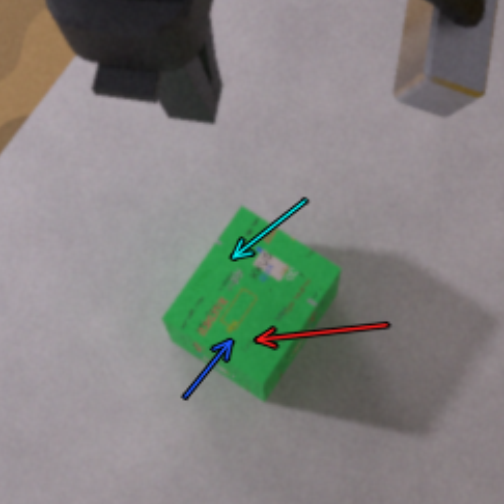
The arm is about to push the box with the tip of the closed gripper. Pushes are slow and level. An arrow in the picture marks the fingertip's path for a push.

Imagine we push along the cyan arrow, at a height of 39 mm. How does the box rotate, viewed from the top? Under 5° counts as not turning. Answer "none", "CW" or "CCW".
CCW

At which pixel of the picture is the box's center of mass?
(253, 306)

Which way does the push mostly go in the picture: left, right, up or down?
left
